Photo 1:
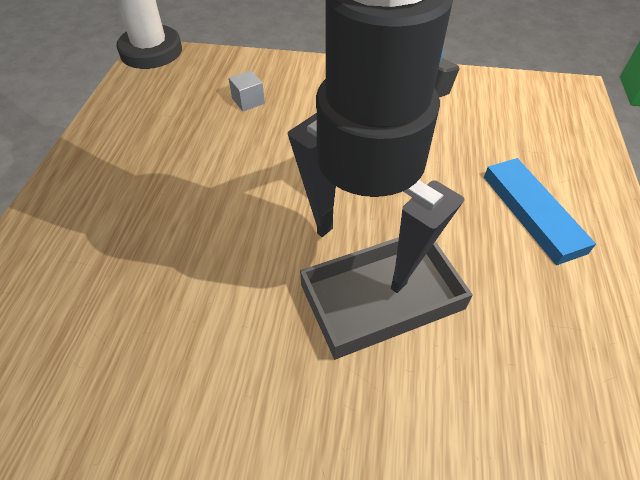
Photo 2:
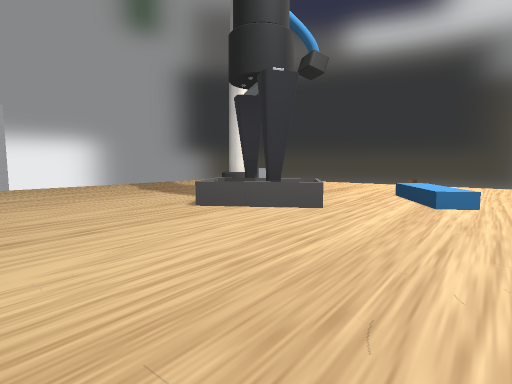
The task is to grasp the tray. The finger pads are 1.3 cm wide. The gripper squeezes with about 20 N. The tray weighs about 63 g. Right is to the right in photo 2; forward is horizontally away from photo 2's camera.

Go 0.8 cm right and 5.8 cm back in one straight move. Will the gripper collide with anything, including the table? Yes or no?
Yes
